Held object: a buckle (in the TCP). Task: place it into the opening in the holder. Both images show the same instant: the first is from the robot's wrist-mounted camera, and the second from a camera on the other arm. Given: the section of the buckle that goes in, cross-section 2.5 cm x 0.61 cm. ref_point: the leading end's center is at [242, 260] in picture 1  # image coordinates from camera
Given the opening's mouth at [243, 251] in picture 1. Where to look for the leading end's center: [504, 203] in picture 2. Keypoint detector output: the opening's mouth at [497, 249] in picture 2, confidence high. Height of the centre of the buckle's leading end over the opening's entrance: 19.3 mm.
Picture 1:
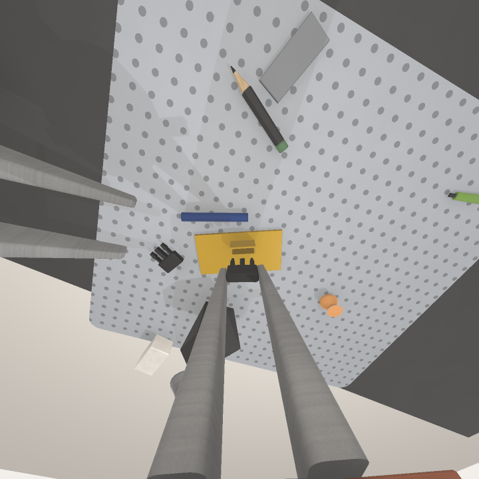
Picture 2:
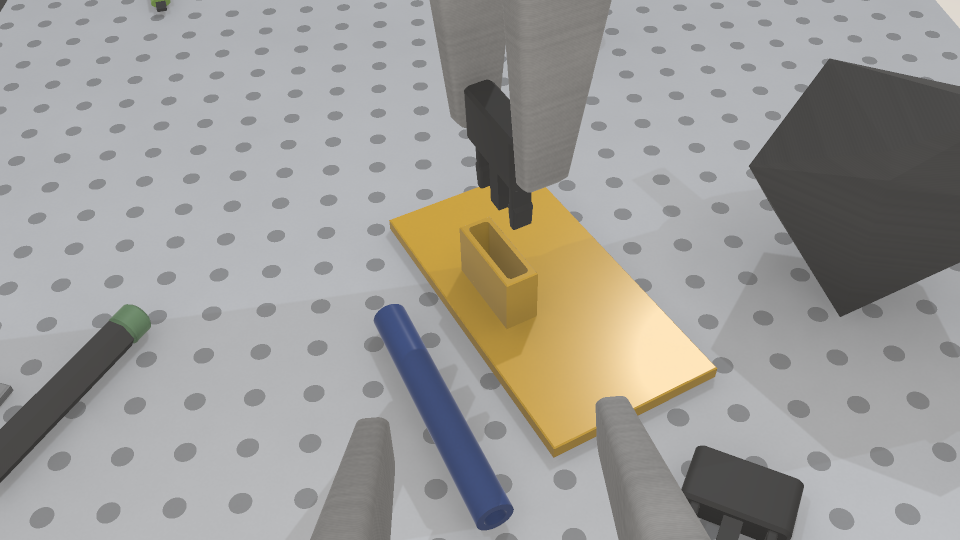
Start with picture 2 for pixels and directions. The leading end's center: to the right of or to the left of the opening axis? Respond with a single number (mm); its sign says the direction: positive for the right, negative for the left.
2.0
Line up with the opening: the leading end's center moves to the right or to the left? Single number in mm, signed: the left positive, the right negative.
2.0
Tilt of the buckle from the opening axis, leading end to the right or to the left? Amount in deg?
right, 1°
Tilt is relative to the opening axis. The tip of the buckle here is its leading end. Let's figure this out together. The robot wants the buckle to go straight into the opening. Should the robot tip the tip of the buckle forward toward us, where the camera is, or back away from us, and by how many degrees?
Forward toward us, 2 degrees.
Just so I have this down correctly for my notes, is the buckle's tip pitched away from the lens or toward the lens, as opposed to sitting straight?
Away
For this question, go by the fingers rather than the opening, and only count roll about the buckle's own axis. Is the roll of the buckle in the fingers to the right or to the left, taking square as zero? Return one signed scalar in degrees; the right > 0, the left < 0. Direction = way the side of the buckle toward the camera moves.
-3
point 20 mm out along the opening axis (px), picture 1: [243, 259]
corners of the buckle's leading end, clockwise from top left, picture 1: [231, 258], [252, 257], [252, 262], [231, 263]
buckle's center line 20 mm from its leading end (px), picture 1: [242, 270]
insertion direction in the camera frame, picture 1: [-0.01, -0.38, 0.92]
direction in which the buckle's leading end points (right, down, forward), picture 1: [0.01, -0.35, 0.94]
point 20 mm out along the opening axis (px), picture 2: [497, 200]
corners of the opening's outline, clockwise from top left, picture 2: [467, 228], [487, 220], [529, 271], [508, 280]
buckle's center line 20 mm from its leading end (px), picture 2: [502, 150]
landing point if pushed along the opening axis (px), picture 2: [504, 250]
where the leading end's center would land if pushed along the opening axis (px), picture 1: [241, 252]
